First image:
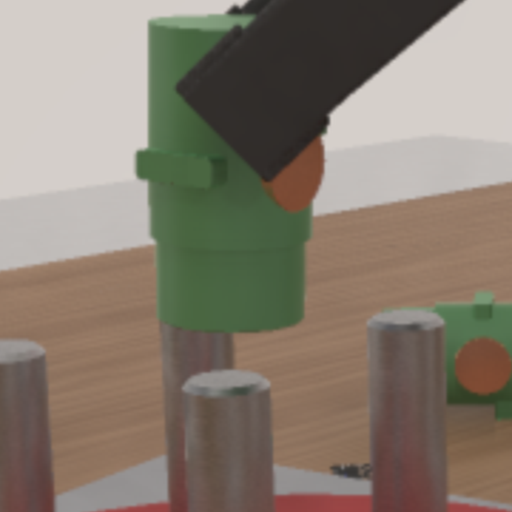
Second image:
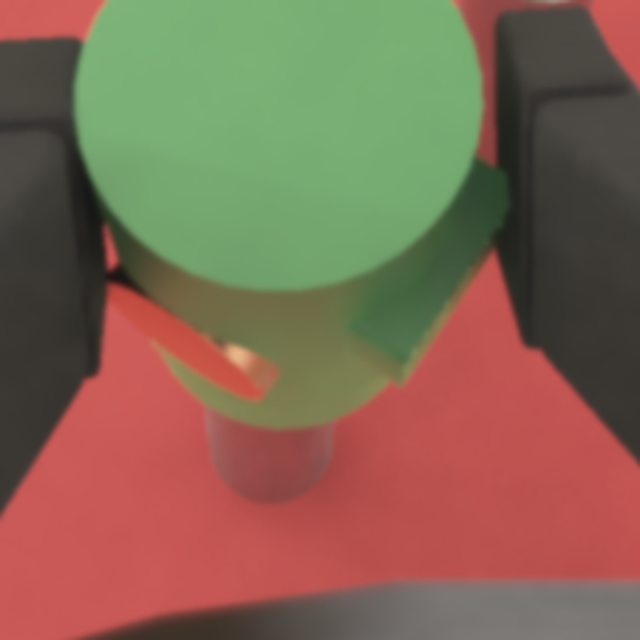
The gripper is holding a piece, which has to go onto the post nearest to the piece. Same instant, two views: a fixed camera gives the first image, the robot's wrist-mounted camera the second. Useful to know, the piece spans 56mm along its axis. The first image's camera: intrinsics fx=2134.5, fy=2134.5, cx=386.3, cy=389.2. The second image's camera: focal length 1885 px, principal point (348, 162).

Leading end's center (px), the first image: (230, 316)
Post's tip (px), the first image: (226, 378)
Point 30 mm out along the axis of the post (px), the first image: (219, 224)
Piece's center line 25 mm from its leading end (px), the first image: (231, 187)
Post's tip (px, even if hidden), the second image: (269, 316)
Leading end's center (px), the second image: (285, 293)
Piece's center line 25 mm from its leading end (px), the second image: (283, 219)
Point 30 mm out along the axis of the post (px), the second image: (267, 220)
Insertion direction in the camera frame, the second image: [-0.03, 0.38, 0.92]
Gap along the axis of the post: 11.9 mm
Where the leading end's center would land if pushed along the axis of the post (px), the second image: (285, 327)
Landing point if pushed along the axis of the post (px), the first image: (233, 376)
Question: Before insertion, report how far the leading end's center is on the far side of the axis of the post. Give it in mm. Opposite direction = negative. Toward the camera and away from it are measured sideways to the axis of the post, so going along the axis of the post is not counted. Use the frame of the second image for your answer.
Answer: -1.3
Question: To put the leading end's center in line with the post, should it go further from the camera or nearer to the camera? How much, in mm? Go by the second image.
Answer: 1.3 mm further
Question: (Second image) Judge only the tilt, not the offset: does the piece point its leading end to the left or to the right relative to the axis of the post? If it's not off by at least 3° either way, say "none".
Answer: none
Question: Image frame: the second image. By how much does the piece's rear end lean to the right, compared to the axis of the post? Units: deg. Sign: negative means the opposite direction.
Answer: -1
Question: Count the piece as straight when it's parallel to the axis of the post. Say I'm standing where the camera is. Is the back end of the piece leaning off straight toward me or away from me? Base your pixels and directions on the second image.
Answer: Toward
